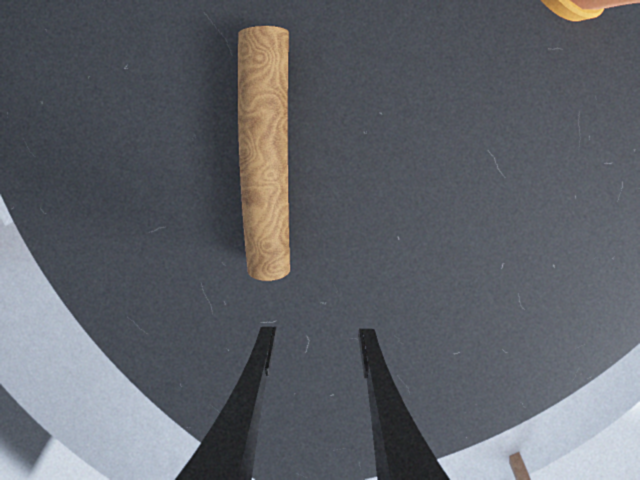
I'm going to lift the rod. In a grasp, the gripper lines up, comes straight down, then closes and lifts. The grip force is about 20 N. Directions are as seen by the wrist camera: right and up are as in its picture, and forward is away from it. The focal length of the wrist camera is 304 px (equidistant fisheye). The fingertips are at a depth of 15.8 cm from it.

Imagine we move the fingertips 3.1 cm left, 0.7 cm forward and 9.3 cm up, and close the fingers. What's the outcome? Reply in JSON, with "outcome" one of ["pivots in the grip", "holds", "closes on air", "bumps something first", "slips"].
{"outcome": "slips"}

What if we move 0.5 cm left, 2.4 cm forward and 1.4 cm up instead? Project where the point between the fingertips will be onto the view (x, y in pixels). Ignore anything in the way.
(310, 297)

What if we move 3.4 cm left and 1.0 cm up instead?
(253, 312)
